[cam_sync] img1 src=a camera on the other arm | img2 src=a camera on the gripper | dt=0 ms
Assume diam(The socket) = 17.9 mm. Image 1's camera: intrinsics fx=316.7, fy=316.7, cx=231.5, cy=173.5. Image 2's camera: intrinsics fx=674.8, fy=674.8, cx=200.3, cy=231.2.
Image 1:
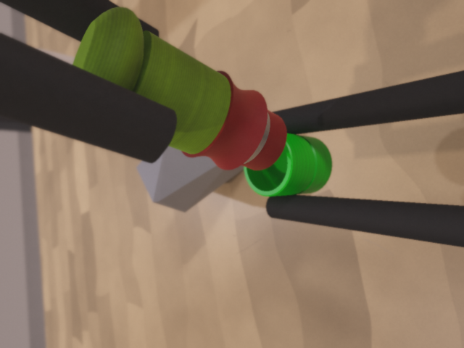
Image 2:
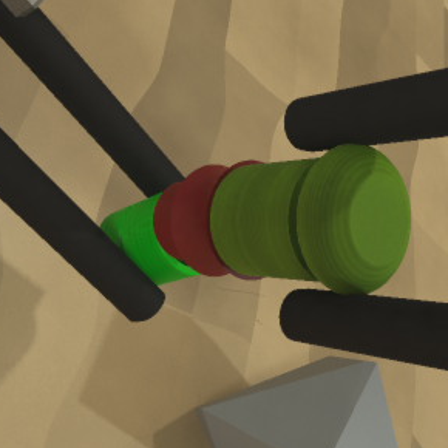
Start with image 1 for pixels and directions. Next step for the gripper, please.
Tilt the held part's back end 15 deg toward the bottom of the picture and 5 deg to the near side, pivoting on its leading end. Move the held part 6.4 mm toward the bottom of the picture and 6.2 mm to the far side. Then push it straight in.
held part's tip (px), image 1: [265, 142]
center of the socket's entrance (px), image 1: [265, 163]
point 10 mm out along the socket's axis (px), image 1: [243, 163]
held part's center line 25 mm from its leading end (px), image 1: [194, 109]
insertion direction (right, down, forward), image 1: [0.74, 0.00, 0.67]
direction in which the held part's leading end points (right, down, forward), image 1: [0.75, 0.27, 0.60]
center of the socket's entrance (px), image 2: [189, 230]
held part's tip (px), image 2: [184, 220]
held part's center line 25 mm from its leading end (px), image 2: [263, 220]
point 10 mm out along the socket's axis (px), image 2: [220, 219]
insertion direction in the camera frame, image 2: [-0.69, 0.23, 0.69]
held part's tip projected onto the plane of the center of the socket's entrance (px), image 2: [161, 229]
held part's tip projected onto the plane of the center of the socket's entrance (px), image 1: [282, 144]
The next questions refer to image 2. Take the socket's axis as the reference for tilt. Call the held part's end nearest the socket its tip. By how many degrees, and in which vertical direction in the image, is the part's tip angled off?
11° up
